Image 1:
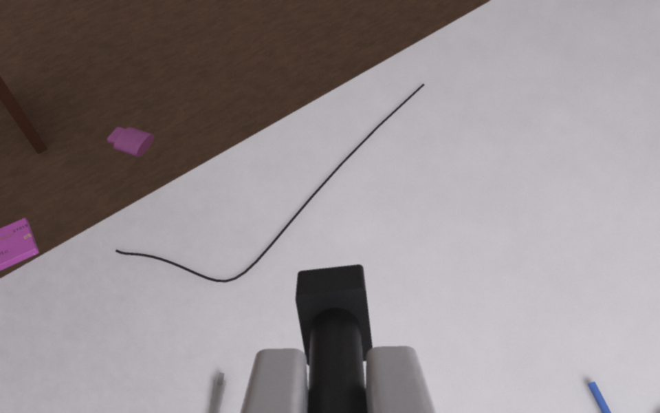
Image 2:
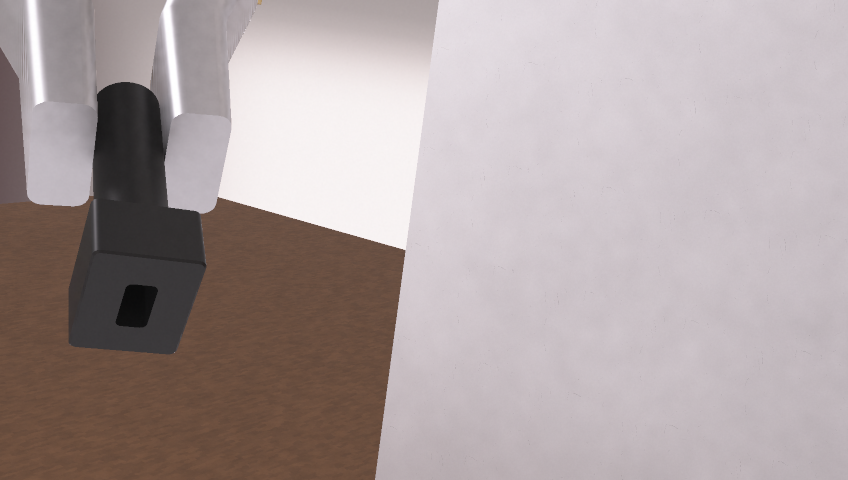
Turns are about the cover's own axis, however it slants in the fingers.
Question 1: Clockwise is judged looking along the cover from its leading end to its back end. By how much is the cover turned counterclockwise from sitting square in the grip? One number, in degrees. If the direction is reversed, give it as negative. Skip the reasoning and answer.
-6
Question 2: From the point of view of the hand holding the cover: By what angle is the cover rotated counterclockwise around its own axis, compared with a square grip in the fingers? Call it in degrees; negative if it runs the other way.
6
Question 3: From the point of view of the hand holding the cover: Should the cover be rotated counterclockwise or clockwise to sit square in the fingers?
clockwise
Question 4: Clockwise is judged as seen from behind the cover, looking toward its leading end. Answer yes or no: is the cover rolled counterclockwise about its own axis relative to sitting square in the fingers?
yes
